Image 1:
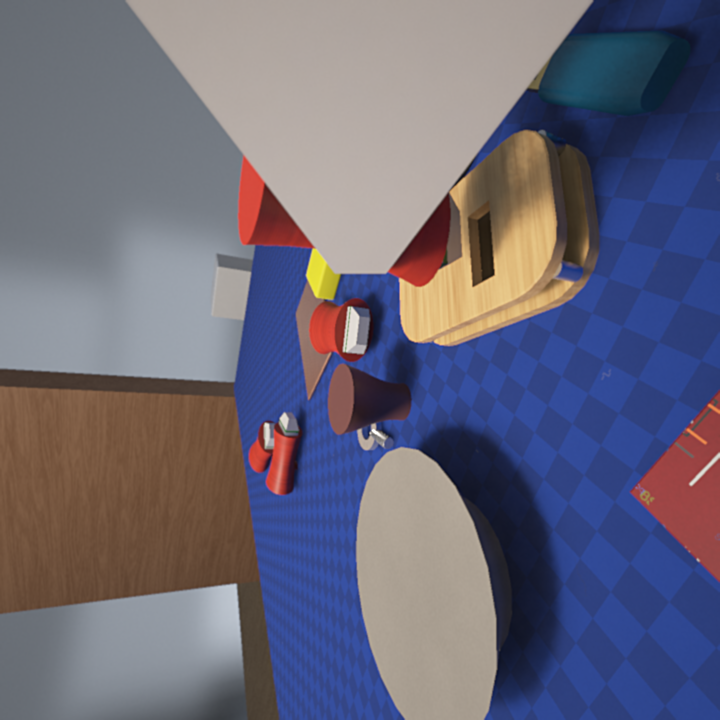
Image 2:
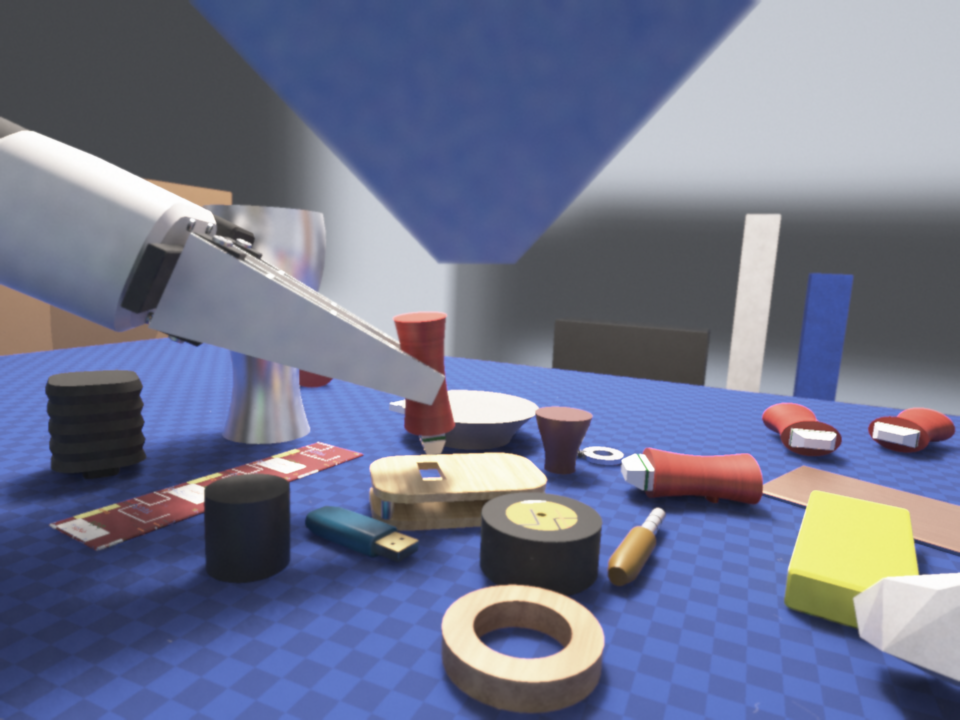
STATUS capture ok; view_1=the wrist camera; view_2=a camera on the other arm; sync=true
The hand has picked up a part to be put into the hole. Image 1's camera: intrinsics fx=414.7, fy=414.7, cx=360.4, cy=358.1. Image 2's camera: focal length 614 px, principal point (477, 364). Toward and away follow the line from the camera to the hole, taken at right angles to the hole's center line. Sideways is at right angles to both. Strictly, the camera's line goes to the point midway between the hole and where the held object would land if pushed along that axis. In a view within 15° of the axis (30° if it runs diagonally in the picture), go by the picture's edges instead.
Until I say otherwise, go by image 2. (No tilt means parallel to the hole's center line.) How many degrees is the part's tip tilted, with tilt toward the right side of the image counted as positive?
7°
